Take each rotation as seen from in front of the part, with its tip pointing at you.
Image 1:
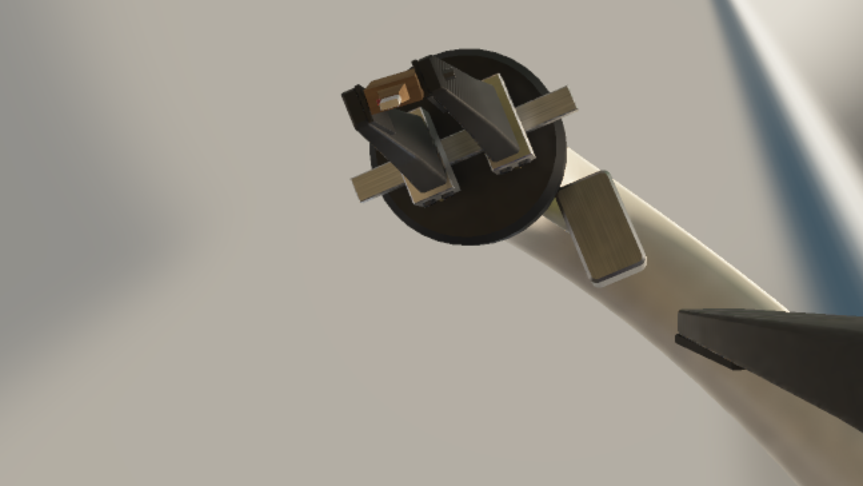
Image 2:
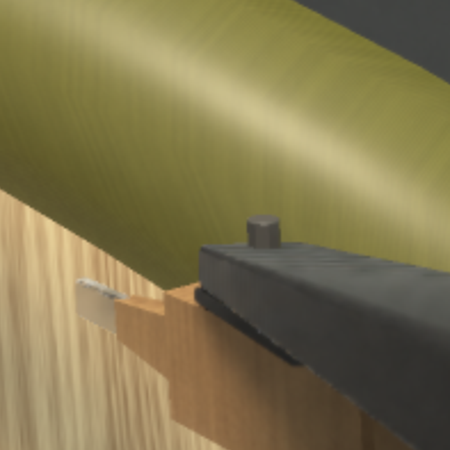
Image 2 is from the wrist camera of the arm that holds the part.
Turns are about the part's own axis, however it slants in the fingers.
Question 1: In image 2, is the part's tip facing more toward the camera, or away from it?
away

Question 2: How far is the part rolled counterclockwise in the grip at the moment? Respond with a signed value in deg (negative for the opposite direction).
-7
